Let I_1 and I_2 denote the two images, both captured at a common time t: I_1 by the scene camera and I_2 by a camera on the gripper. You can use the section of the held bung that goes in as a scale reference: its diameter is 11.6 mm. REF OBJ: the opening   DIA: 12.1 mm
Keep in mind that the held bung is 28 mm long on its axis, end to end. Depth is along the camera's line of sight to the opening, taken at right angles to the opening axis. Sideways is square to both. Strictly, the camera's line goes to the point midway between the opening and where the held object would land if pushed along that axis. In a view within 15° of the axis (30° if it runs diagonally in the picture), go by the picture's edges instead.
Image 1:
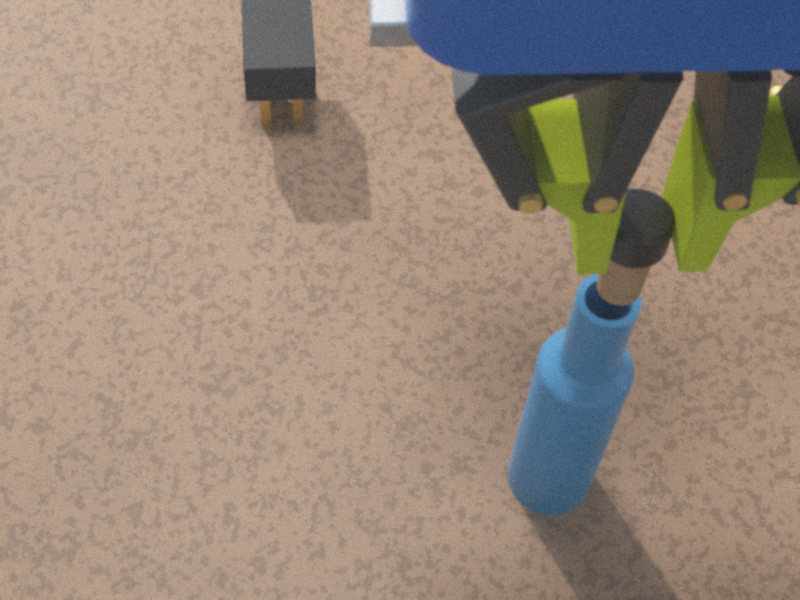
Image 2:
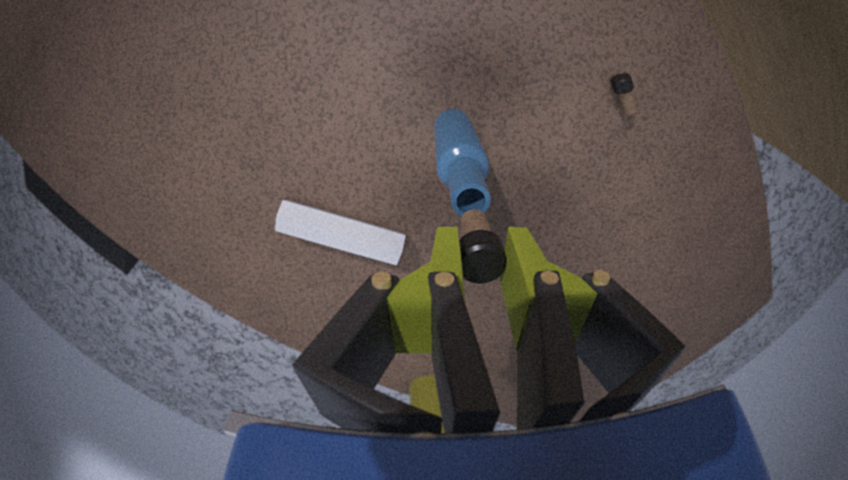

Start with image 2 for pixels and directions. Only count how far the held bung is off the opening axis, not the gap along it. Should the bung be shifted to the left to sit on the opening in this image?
No
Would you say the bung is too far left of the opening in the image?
Yes
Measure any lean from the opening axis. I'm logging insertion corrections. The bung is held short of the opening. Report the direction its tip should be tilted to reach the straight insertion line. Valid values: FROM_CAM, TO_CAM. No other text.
TO_CAM
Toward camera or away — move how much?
3.0 mm toward the camera.
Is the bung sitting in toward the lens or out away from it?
out
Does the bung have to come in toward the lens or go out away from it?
in
